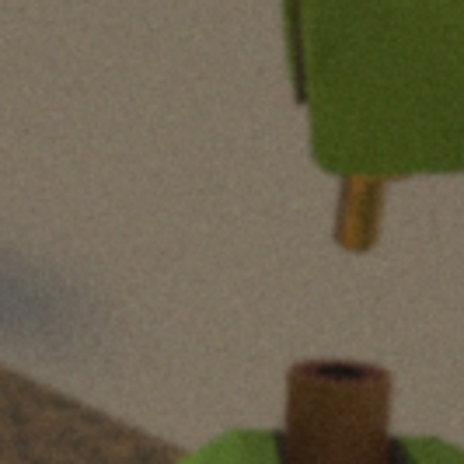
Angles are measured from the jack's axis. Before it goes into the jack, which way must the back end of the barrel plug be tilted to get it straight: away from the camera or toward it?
The back end must be tilted 17.1° away from the camera.
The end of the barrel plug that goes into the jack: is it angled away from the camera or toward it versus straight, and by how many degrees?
Away from the camera, 17.1°
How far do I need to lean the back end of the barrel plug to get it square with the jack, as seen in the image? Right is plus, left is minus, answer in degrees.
-4.5°
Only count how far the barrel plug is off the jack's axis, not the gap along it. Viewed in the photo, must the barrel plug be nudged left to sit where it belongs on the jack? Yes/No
Yes
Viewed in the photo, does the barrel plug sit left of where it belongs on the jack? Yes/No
No
